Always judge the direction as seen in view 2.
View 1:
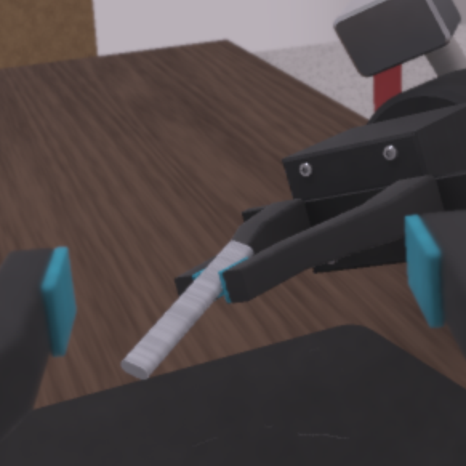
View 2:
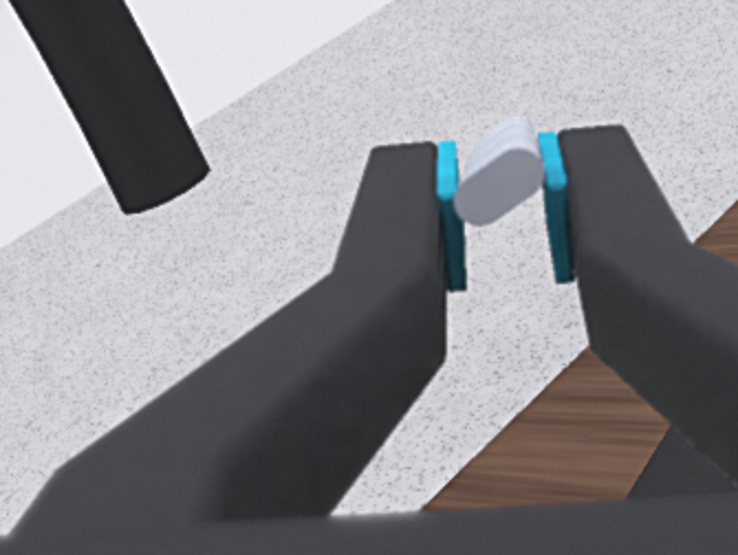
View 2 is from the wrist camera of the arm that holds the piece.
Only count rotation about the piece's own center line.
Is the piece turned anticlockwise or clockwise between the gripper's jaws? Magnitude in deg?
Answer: anticlockwise, 30°
